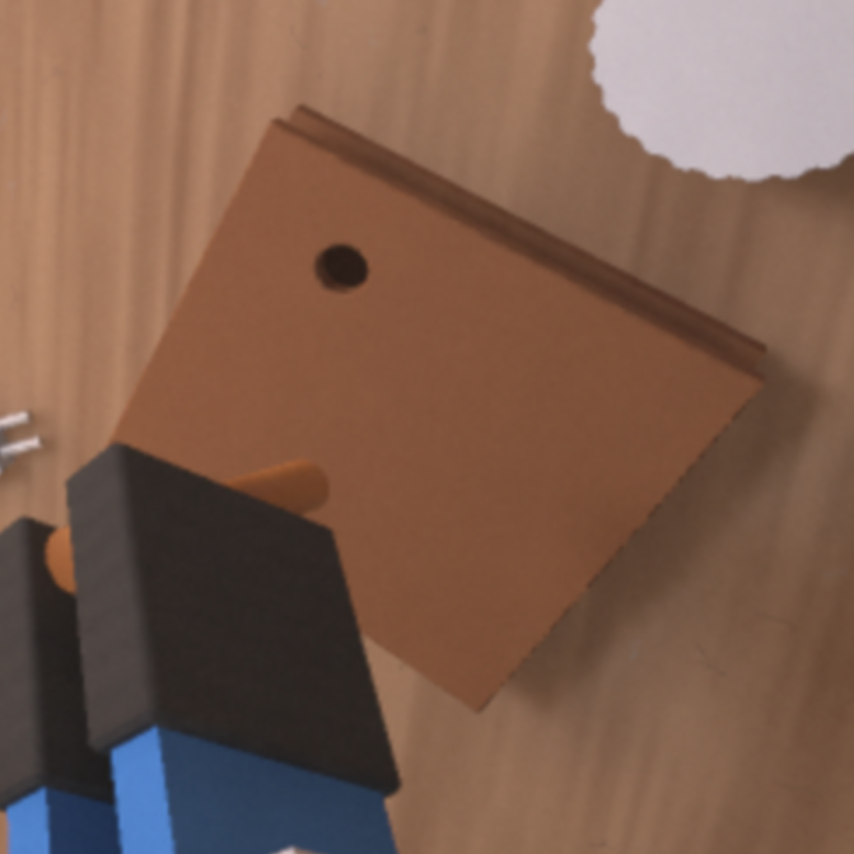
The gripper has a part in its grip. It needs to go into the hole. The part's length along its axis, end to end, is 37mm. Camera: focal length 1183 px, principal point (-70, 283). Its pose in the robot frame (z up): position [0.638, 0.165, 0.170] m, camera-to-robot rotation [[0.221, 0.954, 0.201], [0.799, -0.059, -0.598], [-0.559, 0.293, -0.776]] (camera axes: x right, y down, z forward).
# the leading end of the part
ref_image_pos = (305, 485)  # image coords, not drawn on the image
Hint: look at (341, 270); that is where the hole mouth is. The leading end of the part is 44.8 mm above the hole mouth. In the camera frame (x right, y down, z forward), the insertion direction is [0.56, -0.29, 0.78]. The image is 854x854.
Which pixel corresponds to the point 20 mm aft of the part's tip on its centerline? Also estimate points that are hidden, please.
(192, 521)
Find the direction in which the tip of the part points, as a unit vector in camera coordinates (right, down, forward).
[0.74, -0.05, 0.67]
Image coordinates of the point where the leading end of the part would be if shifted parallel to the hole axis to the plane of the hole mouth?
(410, 342)
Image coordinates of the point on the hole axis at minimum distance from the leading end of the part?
(219, 390)
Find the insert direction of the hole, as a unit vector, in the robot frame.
[0.00, 0.00, -1.00]
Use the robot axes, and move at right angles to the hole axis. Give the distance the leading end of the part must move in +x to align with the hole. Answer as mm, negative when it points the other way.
-11
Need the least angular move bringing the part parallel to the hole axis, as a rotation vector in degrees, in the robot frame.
[-11, 15, 0]
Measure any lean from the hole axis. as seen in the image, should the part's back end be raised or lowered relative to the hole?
it should be lowered.
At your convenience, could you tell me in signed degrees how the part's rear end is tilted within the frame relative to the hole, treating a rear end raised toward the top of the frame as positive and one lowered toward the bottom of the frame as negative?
+11°
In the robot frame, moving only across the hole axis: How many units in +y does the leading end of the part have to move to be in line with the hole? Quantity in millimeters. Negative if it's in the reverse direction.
-8
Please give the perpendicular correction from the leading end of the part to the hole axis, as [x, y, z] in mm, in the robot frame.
[-10.6, -7.5, 0.0]
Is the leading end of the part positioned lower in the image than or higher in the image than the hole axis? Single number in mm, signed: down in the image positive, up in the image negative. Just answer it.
8
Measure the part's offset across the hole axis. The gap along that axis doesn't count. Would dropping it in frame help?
No
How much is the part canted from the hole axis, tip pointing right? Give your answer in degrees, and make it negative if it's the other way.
14
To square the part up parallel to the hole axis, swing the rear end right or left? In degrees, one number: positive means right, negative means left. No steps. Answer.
14
